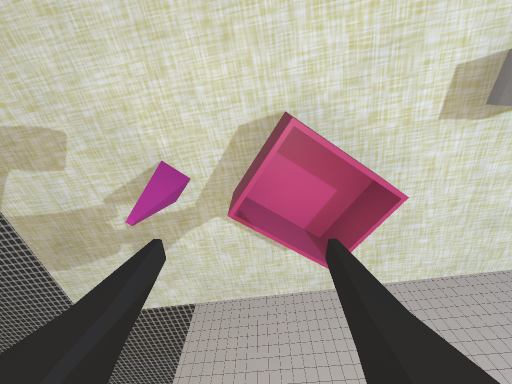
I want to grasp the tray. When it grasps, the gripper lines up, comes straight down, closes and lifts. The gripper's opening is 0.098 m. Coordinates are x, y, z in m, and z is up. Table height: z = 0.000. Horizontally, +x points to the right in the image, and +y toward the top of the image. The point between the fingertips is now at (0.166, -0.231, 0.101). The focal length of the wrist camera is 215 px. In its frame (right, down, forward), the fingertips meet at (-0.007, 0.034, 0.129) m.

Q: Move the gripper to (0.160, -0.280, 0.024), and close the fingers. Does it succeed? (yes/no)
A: no

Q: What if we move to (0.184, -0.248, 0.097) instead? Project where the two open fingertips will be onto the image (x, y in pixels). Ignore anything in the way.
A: (198, 264) and (348, 264)

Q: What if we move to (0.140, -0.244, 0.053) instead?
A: (159, 221) and (276, 220)
